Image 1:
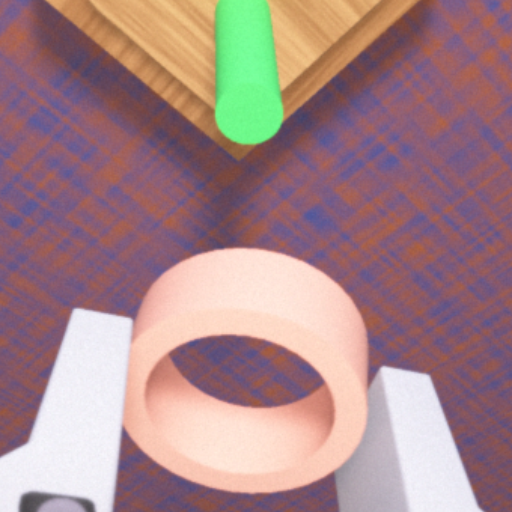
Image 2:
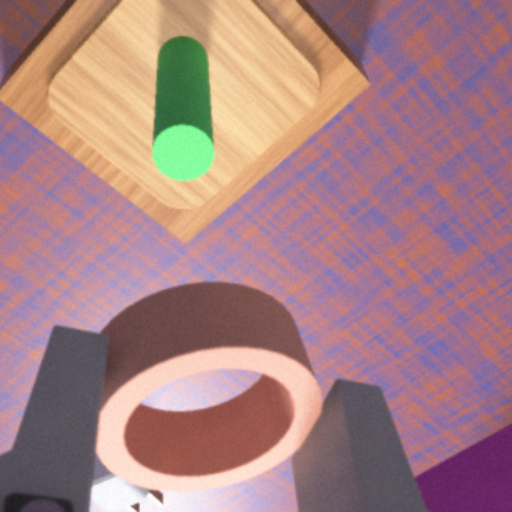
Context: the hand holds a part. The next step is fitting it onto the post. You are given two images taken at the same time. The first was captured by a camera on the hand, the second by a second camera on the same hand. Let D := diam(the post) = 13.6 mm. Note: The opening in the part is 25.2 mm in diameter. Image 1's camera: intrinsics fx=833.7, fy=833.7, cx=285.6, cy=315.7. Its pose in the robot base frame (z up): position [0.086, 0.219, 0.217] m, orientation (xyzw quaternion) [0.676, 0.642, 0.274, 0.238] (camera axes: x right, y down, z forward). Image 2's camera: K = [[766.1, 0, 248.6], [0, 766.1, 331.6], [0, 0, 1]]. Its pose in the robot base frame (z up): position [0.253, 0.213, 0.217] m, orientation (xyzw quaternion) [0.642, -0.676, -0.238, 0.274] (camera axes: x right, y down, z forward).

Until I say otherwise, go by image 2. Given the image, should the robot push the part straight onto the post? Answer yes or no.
No. Swing the part's tail end 9 degrees left and 4 degrees to the near side, pivoting on its leading end. Then guide it straight on.
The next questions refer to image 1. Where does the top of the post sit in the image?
[249, 114]
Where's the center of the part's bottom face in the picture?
[251, 344]
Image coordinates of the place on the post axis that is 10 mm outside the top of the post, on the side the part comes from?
[251, 140]
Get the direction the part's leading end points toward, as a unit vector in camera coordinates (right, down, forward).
[0.09, -0.61, 0.79]
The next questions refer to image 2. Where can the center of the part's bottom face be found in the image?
[195, 359]
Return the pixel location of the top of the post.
[183, 153]
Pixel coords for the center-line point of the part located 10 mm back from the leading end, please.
[207, 409]
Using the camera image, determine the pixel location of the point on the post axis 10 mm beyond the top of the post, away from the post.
[183, 177]
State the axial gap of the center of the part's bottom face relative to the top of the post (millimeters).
65 mm
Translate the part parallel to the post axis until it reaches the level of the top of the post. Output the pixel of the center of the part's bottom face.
[191, 150]
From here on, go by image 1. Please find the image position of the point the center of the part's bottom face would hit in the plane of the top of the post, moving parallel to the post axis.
[240, 117]
